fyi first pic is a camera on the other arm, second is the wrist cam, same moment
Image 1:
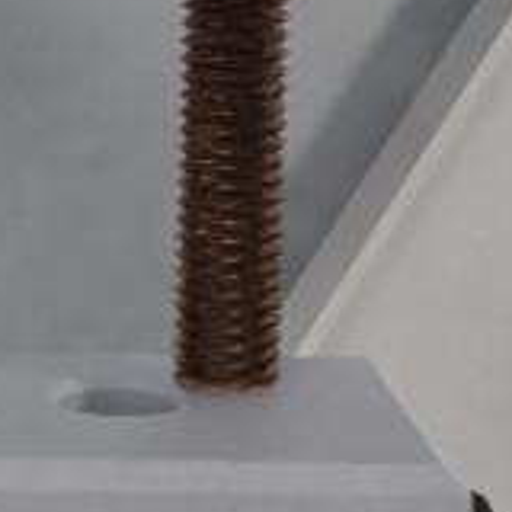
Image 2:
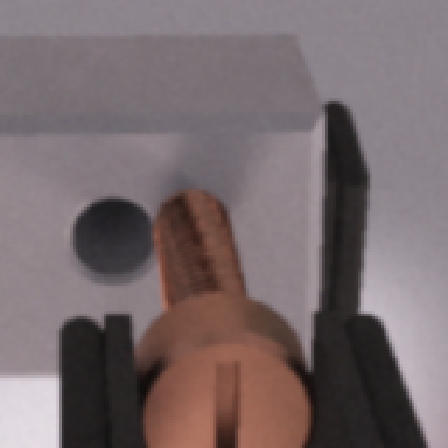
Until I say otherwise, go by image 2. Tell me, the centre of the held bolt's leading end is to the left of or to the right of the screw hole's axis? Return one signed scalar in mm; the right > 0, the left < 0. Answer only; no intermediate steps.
8.1
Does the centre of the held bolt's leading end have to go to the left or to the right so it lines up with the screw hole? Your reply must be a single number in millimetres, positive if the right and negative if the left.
-8.1
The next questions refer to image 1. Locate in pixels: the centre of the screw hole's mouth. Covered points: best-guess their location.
(117, 395)
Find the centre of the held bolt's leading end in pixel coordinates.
(225, 381)
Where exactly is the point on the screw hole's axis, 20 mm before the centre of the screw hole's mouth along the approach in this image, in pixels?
(123, 117)
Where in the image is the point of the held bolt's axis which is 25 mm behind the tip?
(234, 36)
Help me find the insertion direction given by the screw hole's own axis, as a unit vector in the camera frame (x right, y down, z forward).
[-0.01, 1.00, 0.09]
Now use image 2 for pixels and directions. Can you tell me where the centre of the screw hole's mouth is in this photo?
(113, 240)
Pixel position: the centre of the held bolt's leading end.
(191, 223)
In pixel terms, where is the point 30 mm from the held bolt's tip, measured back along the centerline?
(218, 371)
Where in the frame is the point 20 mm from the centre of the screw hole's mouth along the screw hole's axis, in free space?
(120, 334)
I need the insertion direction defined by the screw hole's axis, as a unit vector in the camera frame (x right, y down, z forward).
[-0.02, -0.25, 0.97]
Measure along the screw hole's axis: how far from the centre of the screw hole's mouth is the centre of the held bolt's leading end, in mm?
0.6 mm
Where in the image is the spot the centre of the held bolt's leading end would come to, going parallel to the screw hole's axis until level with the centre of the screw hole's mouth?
(191, 220)
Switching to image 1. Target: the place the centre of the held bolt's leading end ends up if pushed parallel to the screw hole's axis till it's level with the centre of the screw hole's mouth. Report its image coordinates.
(224, 389)
